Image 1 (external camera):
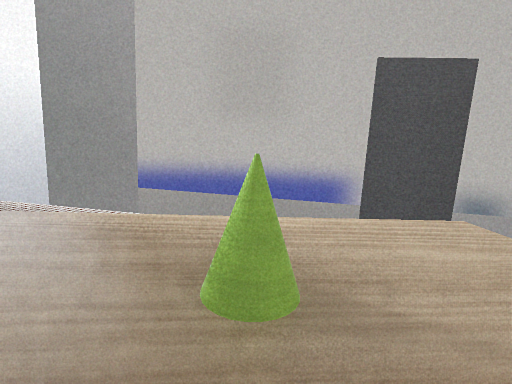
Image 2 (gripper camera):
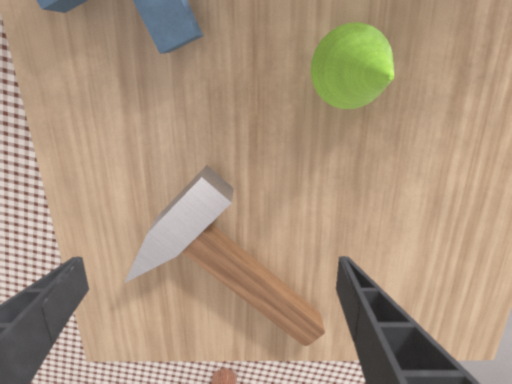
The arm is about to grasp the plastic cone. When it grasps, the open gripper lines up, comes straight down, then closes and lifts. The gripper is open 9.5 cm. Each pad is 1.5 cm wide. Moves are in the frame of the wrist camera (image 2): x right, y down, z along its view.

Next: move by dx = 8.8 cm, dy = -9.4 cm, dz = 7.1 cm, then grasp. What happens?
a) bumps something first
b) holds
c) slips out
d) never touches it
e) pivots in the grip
b
